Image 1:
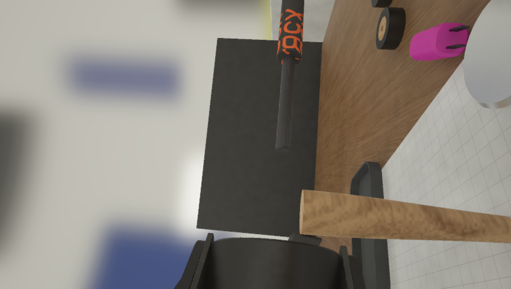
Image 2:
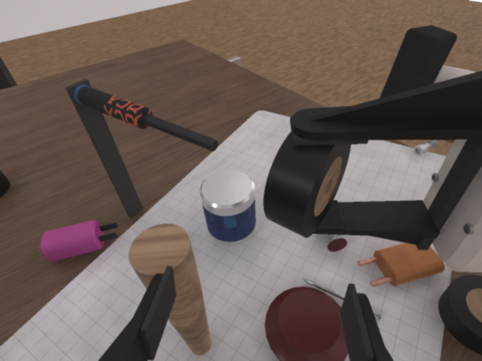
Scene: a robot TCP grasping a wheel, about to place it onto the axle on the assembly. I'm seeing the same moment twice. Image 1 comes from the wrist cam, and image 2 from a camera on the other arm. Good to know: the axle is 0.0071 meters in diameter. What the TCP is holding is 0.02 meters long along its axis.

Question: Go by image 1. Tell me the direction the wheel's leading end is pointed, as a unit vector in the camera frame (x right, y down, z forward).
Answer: [0.10, -0.89, 0.45]

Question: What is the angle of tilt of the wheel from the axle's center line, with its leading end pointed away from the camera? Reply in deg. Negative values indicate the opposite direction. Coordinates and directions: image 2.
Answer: 0

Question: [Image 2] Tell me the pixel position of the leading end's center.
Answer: (290, 172)

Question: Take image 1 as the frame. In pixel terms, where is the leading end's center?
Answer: (275, 249)

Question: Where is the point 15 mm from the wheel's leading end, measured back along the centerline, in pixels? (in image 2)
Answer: (318, 183)

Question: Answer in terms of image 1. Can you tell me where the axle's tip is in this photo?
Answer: (282, 150)

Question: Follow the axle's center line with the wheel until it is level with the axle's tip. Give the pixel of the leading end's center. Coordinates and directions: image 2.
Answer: (216, 143)

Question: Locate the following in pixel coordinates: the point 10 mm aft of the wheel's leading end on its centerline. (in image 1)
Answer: (273, 276)

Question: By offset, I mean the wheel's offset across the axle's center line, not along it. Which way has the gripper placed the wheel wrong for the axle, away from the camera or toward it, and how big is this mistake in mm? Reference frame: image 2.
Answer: Away from the camera, 1.1 mm.

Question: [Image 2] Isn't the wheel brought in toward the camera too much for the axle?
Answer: No

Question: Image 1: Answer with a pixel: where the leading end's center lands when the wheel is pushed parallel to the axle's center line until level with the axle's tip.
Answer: (282, 148)

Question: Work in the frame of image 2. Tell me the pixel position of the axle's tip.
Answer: (214, 145)

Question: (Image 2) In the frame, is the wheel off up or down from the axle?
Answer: up

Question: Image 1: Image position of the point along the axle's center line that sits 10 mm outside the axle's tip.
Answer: (281, 169)

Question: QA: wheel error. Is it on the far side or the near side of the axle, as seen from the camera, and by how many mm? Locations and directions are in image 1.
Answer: Near side, 1.8 mm
